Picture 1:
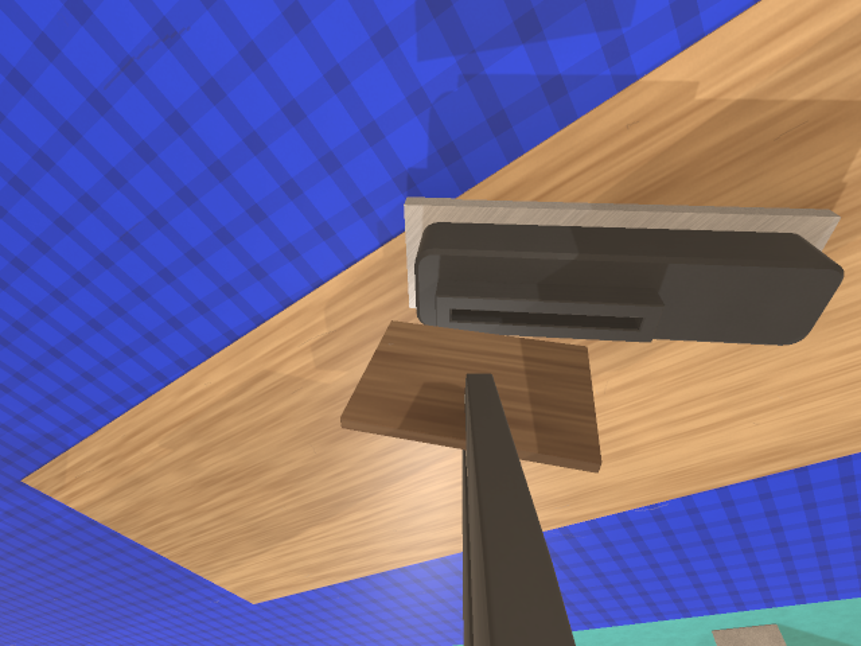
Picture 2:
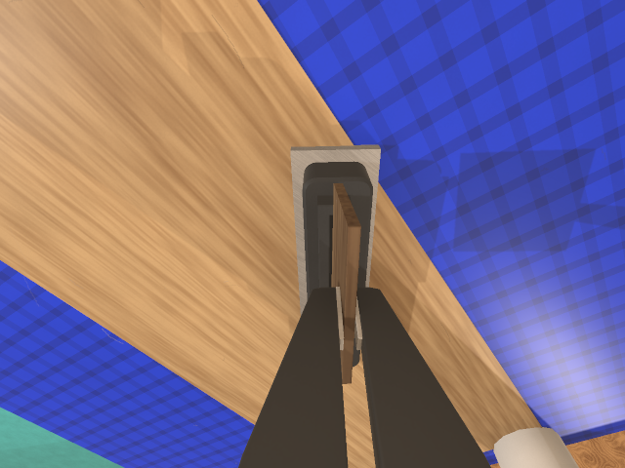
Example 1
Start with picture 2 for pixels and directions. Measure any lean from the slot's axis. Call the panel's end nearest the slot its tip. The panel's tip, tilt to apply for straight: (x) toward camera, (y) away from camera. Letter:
x
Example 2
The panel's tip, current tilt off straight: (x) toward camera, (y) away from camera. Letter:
y
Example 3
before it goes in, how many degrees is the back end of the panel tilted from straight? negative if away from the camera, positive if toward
+6°
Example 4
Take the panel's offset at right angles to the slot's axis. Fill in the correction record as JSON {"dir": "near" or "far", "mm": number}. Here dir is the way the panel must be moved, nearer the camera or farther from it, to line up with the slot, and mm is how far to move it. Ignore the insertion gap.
{"dir": "far", "mm": 17.6}
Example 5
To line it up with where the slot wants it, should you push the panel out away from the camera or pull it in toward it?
Push out
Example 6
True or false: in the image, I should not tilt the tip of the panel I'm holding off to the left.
True
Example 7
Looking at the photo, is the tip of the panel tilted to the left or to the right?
To the left.
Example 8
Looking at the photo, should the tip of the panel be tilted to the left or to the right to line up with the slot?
To the right.
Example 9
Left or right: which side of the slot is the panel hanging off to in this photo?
right
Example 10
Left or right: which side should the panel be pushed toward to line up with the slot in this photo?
left
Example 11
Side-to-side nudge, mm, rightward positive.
-1.7 mm
